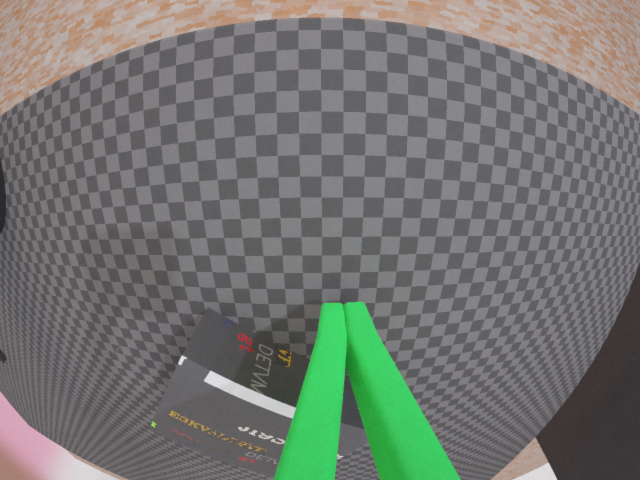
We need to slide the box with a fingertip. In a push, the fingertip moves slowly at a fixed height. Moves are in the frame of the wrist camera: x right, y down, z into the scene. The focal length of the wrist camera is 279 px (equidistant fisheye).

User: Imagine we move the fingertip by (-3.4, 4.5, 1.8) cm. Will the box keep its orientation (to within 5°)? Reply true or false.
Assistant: true

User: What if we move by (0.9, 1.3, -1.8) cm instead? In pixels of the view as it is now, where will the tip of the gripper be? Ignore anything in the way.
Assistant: (367, 364)

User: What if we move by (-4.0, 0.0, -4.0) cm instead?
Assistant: (225, 355)
